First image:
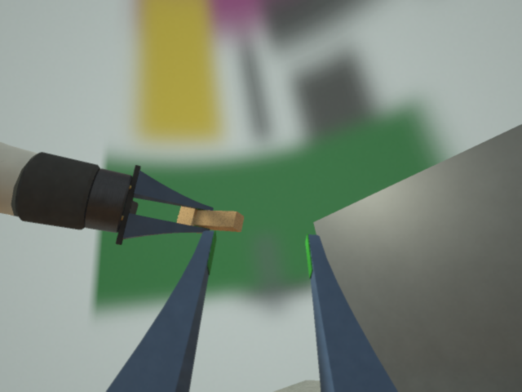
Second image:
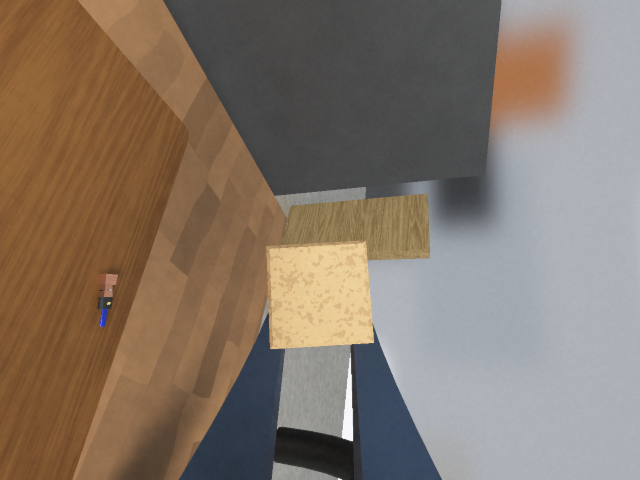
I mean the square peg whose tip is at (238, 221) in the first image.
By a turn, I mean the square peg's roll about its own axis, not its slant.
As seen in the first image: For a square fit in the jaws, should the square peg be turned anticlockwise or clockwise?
Anticlockwise
